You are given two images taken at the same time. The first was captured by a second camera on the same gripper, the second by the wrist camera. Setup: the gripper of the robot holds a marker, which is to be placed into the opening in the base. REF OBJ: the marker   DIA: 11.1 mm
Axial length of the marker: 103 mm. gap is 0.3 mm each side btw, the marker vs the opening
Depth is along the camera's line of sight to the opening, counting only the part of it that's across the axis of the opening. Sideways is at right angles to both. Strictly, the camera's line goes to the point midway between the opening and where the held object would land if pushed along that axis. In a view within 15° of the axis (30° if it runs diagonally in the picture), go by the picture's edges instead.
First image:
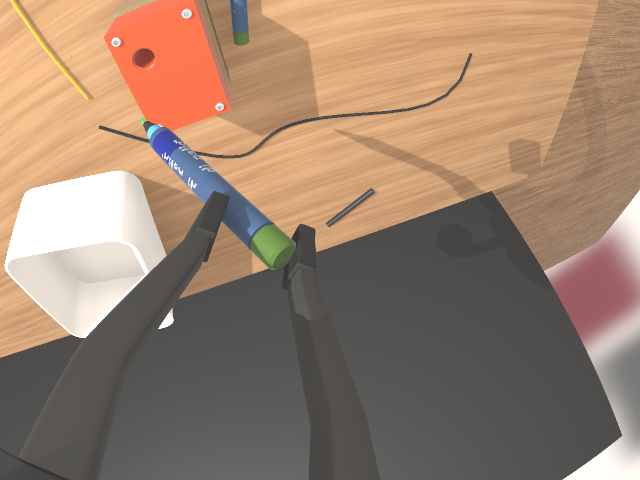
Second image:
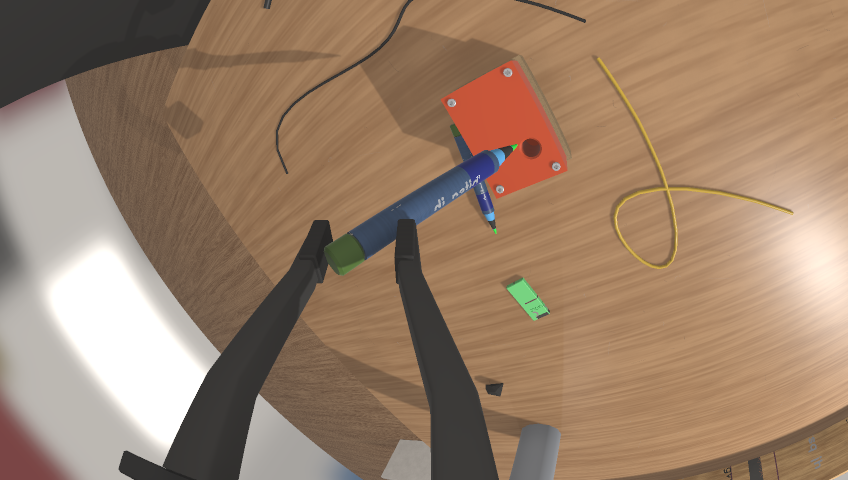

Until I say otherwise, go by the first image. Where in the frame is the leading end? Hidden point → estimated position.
[141, 119]

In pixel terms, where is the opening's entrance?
[144, 59]

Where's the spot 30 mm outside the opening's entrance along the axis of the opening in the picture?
[137, 84]

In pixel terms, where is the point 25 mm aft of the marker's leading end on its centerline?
[163, 141]

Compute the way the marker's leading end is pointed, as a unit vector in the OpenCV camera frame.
[-0.71, -0.60, 0.38]

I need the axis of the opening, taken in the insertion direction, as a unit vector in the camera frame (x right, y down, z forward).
[-0.29, -0.79, 0.54]

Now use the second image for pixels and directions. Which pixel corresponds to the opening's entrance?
[530, 148]

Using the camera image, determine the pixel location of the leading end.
[516, 145]

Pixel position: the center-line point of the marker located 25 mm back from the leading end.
[485, 164]

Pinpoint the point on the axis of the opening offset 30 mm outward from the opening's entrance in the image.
[526, 162]

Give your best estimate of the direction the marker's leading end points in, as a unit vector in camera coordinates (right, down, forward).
[0.73, -0.53, 0.44]

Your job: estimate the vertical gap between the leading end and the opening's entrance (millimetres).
42.7

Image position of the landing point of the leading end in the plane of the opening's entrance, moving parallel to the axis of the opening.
[524, 128]

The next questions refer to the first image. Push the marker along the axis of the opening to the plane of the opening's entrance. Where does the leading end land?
[149, 78]

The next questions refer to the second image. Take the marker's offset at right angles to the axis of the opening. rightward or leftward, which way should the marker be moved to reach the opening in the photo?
rightward

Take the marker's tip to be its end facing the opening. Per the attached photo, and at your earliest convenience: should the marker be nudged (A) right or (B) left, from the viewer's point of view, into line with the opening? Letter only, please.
A

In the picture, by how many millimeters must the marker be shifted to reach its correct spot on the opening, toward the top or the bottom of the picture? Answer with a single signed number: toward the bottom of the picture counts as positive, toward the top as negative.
+11.7 mm

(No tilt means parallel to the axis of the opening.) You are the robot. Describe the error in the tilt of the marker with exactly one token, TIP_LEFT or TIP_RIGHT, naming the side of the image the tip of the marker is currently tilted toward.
TIP_RIGHT

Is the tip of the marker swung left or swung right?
It's swung right.

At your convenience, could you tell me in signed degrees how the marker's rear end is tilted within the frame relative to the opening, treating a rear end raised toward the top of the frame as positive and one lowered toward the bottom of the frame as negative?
-11°

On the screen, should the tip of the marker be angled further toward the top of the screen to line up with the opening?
No
